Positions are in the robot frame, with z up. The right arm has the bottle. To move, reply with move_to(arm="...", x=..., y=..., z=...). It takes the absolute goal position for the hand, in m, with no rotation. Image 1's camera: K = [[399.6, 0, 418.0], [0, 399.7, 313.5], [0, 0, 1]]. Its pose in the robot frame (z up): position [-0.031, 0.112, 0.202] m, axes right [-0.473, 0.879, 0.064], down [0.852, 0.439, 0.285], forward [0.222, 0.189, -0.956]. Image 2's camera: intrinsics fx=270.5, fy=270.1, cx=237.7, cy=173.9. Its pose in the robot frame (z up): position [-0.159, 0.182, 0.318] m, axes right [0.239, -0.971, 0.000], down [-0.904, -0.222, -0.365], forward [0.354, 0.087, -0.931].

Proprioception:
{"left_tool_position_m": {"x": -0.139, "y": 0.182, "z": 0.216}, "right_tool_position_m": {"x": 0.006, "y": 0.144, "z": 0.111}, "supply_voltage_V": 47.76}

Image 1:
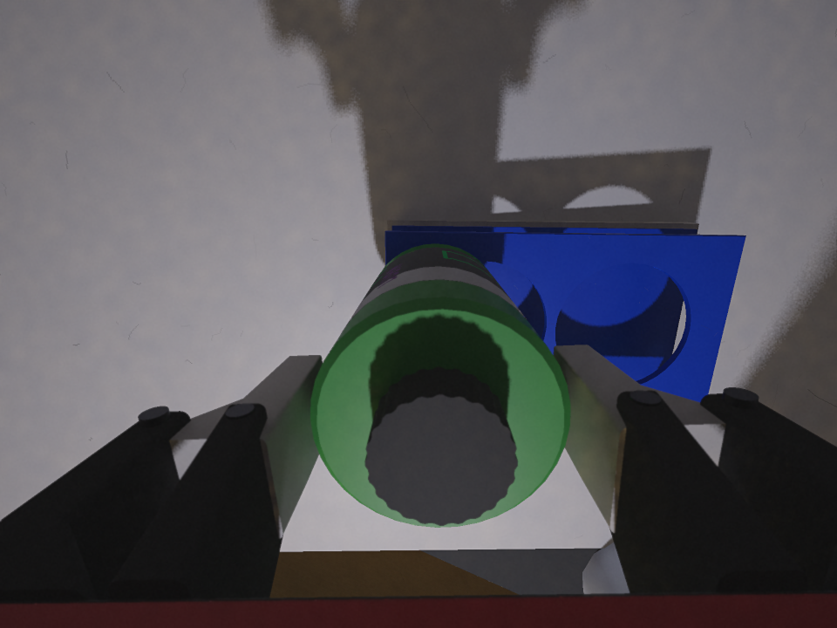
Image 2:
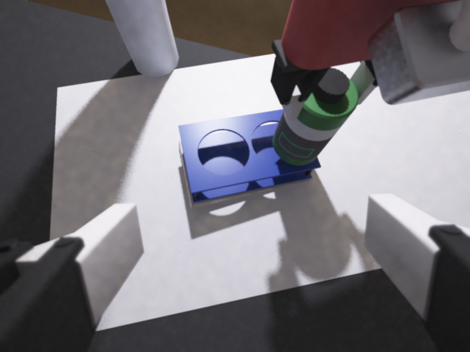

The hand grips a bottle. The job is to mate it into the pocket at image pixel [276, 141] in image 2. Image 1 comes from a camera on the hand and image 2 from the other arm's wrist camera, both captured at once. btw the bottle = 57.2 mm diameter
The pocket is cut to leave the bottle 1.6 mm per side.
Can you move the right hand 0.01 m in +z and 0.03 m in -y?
move_to(arm="right", x=0.006, y=0.114, z=0.121)
